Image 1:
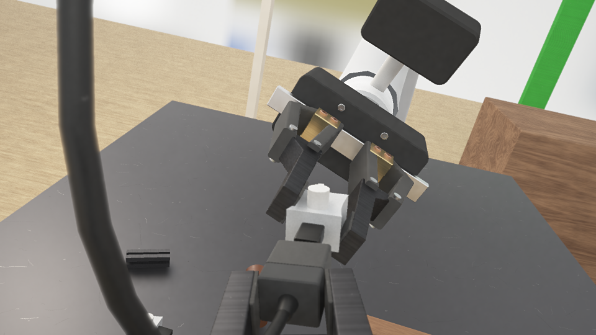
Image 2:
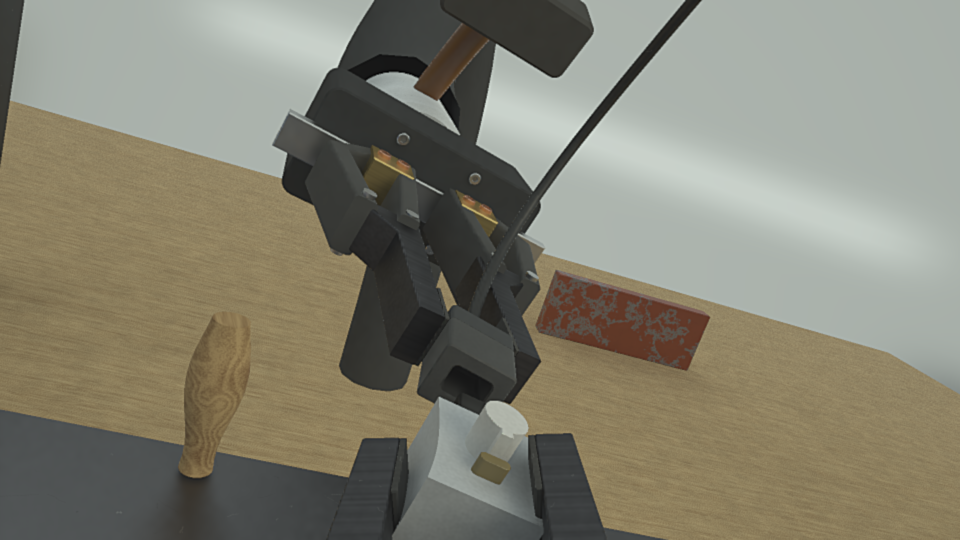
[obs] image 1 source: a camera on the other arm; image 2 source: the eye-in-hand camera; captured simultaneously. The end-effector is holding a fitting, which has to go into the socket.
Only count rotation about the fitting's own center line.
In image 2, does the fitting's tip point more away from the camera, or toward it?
away
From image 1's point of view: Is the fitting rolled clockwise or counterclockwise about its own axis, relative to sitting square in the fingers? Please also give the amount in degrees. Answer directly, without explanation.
counterclockwise, 29.0 deg
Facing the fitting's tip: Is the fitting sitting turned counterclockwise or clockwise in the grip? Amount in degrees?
counterclockwise, 29.0 deg
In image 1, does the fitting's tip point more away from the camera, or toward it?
toward
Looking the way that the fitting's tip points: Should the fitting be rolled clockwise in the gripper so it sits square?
no
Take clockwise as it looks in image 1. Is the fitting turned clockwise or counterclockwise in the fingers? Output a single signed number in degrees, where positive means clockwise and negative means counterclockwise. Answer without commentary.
-29.0
